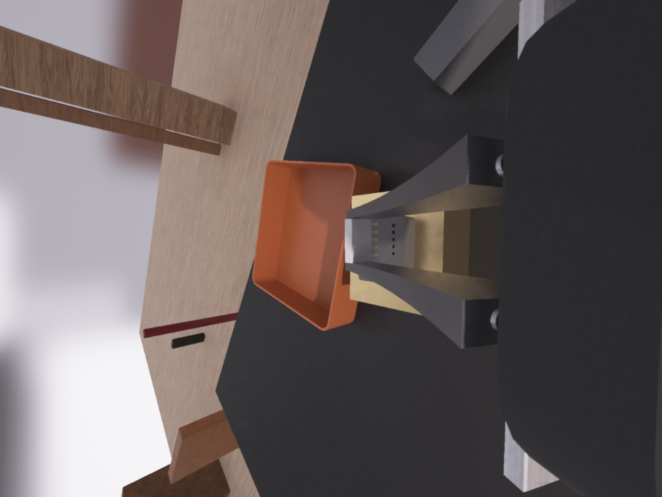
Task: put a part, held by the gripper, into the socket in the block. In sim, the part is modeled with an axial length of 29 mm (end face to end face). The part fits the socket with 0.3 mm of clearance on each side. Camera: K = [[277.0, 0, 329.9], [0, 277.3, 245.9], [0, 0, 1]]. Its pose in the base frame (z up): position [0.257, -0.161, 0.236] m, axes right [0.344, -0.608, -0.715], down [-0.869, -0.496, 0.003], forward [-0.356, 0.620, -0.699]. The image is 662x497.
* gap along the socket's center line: 21 mm
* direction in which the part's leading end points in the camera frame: [0.72, -0.05, 0.70]
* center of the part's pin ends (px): (376, 239)

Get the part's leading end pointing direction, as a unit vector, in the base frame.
[0.04, 0.02, -1.00]

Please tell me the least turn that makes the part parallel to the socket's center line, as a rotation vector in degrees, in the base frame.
[-1, 2, 0]

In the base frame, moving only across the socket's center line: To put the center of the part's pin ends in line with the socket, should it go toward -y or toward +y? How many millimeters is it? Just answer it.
+y, 1 mm

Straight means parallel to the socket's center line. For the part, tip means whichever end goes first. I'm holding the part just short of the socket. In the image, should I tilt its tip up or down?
Down

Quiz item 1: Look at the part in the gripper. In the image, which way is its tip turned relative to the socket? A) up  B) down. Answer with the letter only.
A
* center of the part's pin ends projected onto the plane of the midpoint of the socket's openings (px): (394, 239)

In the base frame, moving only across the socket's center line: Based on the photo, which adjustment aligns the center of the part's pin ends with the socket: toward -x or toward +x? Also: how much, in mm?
0 mm
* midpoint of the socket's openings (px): (393, 239)
